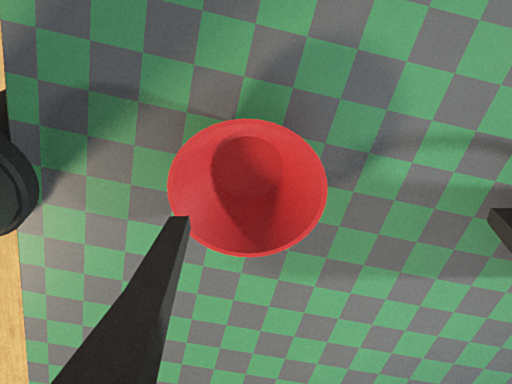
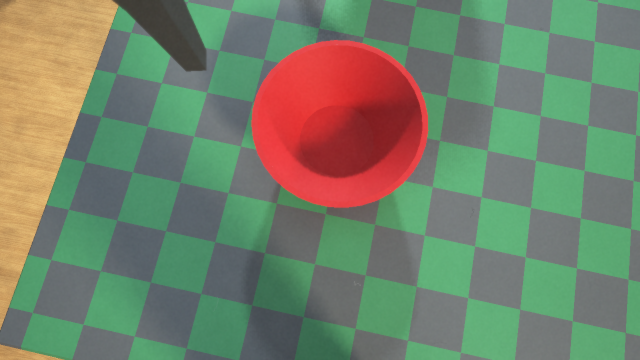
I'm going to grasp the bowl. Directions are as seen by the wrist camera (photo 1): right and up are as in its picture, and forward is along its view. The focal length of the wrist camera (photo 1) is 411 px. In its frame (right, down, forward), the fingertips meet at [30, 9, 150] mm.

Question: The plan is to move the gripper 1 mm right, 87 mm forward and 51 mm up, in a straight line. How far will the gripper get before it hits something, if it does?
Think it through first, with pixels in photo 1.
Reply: Path of the gripper's tip: [337, 217] to [309, 119]
Height above the table: 151 mm to 50 mm
Nothing is in the way.
Answer: All the way

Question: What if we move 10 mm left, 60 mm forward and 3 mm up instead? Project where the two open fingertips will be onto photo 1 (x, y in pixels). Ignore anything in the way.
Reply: [189, 207] and [402, 202]

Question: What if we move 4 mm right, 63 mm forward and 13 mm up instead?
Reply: [217, 187] and [426, 181]

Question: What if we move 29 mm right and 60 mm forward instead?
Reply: [265, 213] and [479, 207]

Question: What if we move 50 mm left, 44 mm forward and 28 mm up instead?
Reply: [99, 156] and [328, 149]

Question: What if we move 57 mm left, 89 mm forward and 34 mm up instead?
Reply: [118, 151] and [303, 146]

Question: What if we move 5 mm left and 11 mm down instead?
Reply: [175, 252] and [473, 245]
